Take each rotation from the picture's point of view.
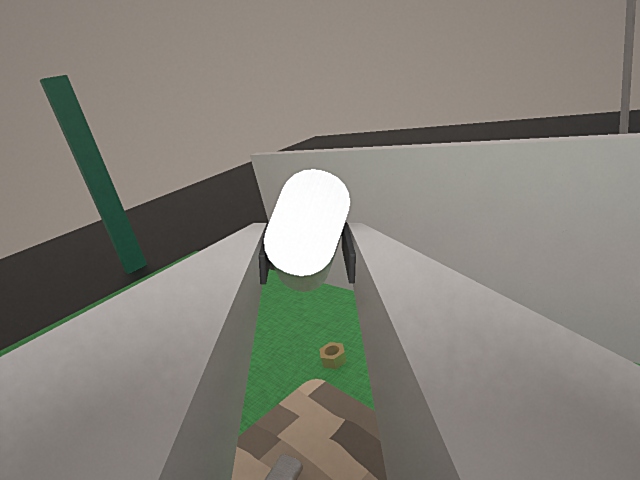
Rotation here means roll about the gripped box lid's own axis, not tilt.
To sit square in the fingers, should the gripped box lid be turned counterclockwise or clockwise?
Counterclockwise
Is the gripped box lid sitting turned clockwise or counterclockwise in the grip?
Clockwise
